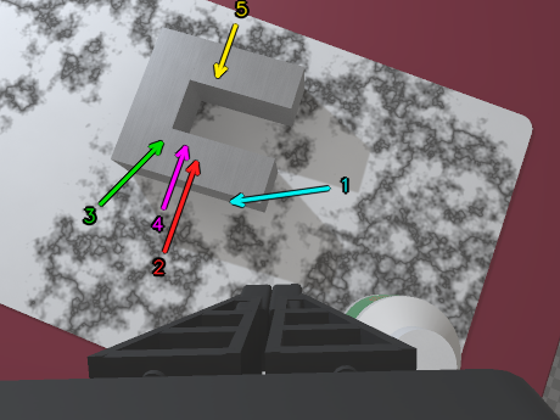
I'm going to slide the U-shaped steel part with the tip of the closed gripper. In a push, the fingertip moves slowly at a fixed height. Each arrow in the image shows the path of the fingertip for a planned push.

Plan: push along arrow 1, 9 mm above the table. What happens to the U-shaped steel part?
It slides, and turns clockwise by about 25° (seen from above).
